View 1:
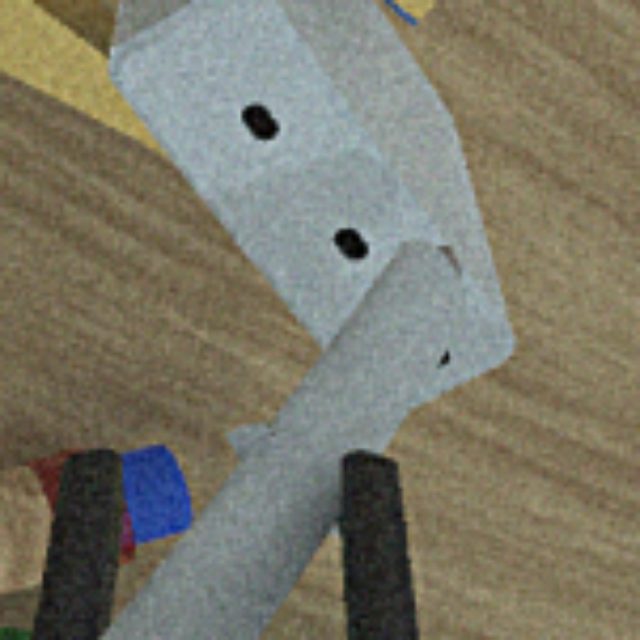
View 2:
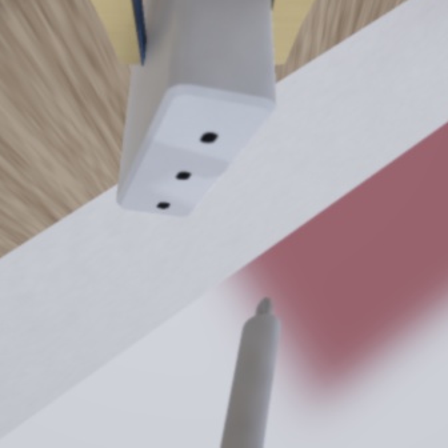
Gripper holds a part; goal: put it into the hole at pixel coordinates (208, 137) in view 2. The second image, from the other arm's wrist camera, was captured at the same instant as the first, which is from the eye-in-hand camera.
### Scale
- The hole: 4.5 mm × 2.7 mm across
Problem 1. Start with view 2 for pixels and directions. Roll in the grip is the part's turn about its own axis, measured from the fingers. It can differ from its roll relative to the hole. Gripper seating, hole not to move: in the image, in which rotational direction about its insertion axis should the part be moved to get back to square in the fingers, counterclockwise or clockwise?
Clockwise

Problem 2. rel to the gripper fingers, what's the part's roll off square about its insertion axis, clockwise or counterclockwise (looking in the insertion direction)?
counterclockwise

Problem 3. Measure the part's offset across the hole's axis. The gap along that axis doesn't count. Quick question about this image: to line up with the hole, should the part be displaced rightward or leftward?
It should be displaced leftward.

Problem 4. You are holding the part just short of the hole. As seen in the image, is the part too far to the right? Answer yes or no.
Yes

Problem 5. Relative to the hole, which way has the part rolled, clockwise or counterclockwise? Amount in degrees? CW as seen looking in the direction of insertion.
Hard to tell from this view: probably between 14.0° clockwise and 13.0° counterclockwise. I'd look again from closer, or from another side.

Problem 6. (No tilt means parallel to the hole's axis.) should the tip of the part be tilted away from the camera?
no

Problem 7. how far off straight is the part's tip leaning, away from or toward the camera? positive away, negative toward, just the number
+23.1°

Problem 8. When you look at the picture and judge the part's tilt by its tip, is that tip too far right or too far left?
The tip is too far right.

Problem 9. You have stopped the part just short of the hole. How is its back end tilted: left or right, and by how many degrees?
Left, 11.0°

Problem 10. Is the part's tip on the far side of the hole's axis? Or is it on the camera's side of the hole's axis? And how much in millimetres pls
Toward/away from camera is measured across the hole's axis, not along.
Far side, 13.0 mm
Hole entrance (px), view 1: (260, 122)
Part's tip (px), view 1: (449, 259)
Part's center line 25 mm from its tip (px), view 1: (347, 409)
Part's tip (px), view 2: (265, 302)
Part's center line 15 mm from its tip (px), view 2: (251, 388)
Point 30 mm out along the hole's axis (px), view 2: (204, 316)
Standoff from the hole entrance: 25.0 mm
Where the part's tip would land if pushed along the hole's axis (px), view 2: (261, 167)
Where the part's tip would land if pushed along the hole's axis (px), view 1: (417, 123)
